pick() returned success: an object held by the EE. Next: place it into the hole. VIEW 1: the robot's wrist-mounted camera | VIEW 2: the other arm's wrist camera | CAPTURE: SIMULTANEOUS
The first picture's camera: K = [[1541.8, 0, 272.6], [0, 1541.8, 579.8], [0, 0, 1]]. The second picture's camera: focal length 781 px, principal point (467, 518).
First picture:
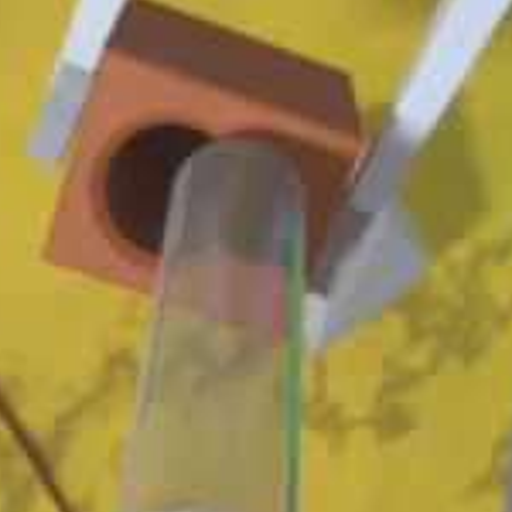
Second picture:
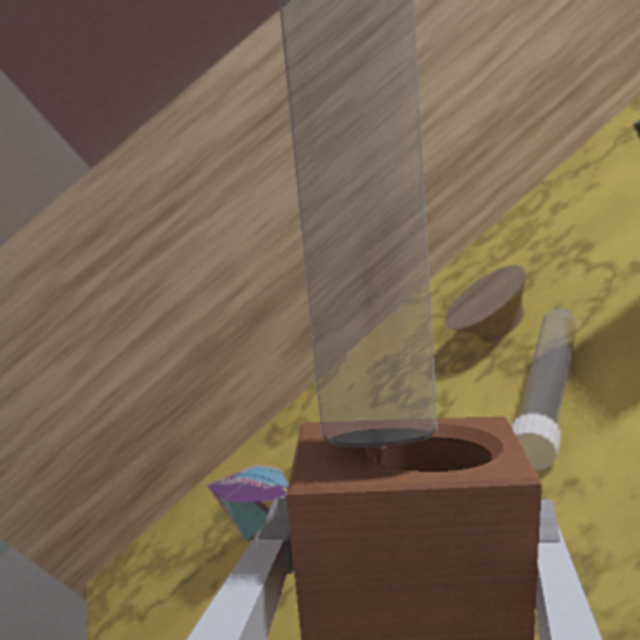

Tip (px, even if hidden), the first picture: (239, 198)
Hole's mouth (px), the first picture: (171, 195)
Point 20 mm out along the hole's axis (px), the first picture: (163, 233)
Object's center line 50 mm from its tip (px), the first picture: (221, 372)
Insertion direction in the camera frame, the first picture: [0.00, -0.49, 0.87]
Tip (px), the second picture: (380, 437)
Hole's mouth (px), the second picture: (434, 446)
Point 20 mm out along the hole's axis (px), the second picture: (433, 334)
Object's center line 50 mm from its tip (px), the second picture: (355, 116)
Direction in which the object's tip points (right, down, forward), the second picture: [0.04, 0.96, 0.28]
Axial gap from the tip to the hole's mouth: 3.4 mm
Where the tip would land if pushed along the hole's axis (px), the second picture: (381, 455)
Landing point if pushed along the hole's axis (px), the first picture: (239, 192)
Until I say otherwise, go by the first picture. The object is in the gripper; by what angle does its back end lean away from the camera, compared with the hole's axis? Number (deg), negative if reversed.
10
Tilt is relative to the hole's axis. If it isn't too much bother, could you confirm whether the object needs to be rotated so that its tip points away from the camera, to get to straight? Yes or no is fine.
Yes
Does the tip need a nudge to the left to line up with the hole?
Yes
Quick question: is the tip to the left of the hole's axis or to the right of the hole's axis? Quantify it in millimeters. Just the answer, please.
Right, 10.2 mm
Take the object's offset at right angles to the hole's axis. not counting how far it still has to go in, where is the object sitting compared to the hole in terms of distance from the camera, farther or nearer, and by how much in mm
nearer, 2.1 mm
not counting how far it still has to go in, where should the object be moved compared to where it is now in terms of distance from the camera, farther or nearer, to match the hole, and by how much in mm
farther, 2.1 mm
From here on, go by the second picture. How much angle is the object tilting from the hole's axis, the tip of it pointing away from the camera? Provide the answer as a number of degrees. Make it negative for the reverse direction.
-9
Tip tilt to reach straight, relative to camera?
9° away from the camera.
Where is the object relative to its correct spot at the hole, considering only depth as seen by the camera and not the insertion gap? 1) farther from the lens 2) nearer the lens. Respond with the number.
2
